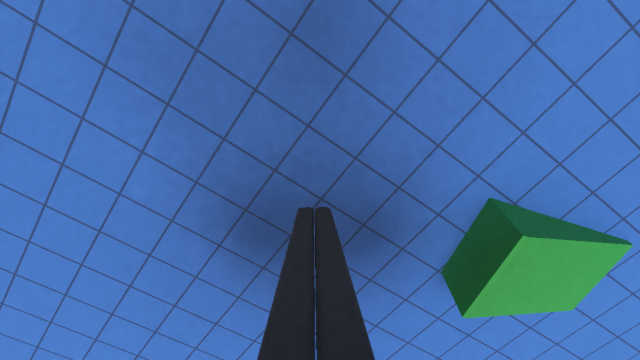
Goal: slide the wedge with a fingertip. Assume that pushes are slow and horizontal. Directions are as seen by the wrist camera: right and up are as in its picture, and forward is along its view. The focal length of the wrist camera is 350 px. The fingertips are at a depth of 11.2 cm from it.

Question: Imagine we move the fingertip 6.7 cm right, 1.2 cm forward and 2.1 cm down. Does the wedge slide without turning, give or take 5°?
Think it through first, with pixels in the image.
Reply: The push goes from [314, 220] to [503, 274].
In the image, it goes mostly right.
The center of mass is at [525, 265]. Projected to the push's height, it's at [540, 283].
The push's line passes through the center of mass.
Pushing right, through the center of mass, slides it with almost no turn.
Answer: Yes.

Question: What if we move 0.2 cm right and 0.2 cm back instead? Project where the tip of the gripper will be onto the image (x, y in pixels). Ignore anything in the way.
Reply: [319, 221]

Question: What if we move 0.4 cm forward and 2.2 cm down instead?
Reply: [314, 285]

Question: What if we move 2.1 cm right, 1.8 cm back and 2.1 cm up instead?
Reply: [392, 150]

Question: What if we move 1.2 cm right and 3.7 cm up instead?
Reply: [353, 106]
